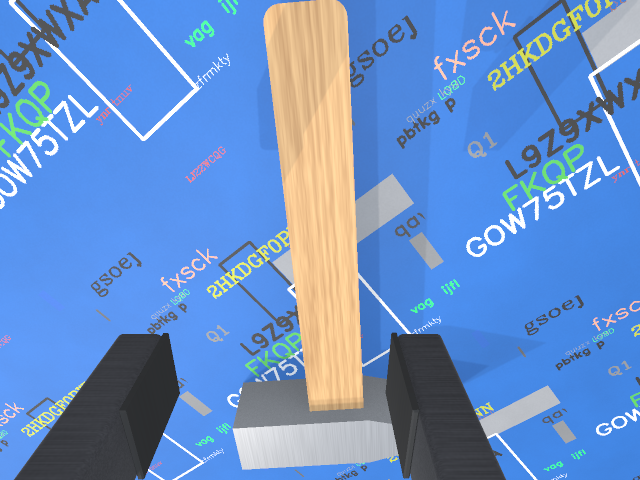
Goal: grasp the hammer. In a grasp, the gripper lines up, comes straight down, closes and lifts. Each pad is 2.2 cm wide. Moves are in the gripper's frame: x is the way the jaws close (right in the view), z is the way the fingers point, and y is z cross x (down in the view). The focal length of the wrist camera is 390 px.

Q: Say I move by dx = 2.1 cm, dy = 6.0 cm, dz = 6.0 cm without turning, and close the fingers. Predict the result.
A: It's held firmly, and lifts cleanly.
